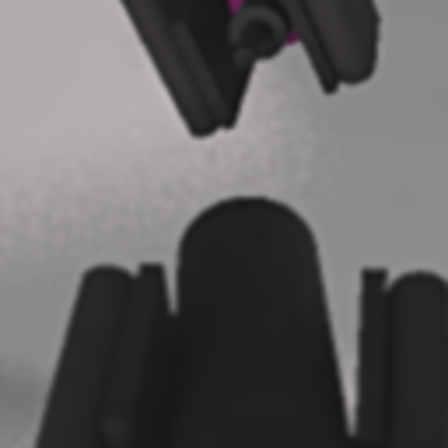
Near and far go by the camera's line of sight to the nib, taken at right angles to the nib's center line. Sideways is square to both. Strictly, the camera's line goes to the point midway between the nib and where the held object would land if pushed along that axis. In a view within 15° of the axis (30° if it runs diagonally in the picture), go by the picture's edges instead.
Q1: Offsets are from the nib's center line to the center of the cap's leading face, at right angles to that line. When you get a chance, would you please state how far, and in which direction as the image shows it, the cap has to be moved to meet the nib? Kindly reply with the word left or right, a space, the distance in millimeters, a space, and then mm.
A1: left 8.9 mm

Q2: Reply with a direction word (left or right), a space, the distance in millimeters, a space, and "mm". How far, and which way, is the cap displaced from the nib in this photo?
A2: right 8.9 mm

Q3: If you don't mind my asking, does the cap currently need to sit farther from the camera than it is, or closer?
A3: closer

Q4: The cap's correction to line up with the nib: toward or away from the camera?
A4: Toward

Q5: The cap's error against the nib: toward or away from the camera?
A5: Away

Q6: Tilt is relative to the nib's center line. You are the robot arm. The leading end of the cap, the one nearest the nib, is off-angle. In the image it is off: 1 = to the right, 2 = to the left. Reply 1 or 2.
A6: 2

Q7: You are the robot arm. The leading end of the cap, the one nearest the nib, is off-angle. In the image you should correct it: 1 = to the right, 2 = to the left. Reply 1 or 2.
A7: 1

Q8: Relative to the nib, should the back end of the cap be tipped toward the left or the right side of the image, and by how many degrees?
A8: Toward the left side, 11 degrees
